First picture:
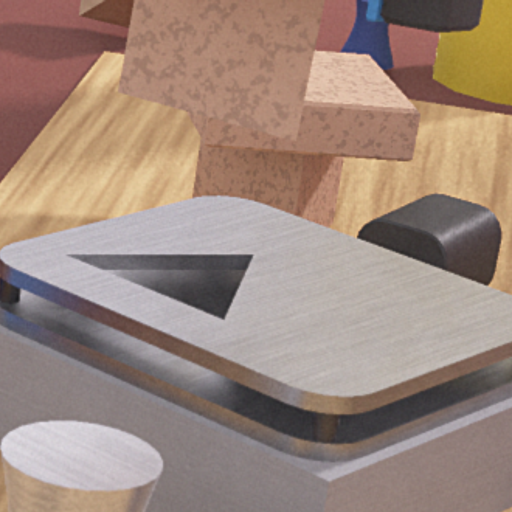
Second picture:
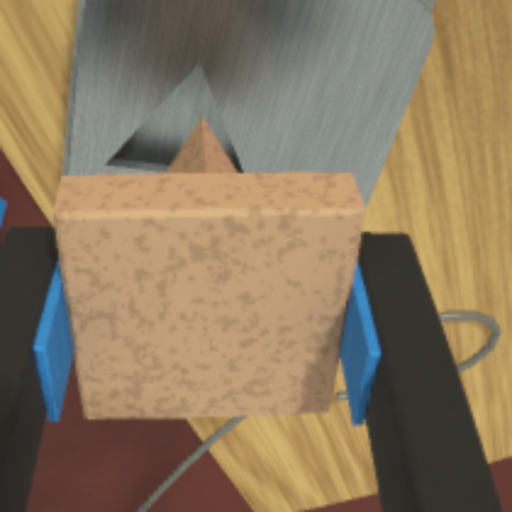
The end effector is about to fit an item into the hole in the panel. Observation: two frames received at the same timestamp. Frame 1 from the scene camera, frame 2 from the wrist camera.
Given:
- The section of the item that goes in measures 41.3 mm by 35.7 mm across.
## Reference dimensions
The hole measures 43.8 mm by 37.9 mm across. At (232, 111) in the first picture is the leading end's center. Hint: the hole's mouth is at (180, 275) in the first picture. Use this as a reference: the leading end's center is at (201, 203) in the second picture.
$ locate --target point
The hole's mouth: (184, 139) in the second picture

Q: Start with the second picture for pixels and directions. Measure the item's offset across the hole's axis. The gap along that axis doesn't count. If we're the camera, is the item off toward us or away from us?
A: toward us
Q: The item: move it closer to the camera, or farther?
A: Farther
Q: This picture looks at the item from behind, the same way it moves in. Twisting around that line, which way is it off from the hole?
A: Counterclockwise.
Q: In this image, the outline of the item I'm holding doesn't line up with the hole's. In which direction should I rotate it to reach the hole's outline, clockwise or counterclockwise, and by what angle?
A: Clockwise, 10°.
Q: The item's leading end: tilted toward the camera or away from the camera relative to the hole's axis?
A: away
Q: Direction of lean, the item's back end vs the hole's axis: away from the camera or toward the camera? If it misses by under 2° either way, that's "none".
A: toward
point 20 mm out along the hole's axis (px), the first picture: (193, 185)
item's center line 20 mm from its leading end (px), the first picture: (251, 15)
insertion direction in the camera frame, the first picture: [-0.10, 0.92, 0.38]
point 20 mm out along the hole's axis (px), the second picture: (184, 180)
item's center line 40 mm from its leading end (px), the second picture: (207, 310)
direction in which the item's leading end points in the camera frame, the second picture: [-0.05, -0.62, 0.78]
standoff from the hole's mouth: 35.9 mm
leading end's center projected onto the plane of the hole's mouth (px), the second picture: (197, 125)
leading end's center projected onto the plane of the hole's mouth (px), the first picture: (207, 274)
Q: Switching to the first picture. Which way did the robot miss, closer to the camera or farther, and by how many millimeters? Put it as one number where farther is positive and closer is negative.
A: +2.6 mm
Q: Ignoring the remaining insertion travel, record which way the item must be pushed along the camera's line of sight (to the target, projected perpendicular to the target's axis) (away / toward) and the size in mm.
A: Toward, 2.6 mm
